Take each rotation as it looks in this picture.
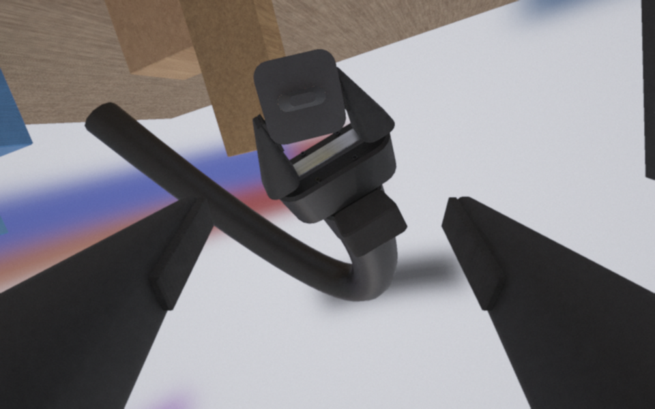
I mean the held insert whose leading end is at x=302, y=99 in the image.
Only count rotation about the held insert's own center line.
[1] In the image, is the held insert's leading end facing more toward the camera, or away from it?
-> Toward
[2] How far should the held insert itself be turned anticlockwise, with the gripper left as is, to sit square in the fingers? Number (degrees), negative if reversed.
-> 17
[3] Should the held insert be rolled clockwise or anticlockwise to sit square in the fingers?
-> Anticlockwise
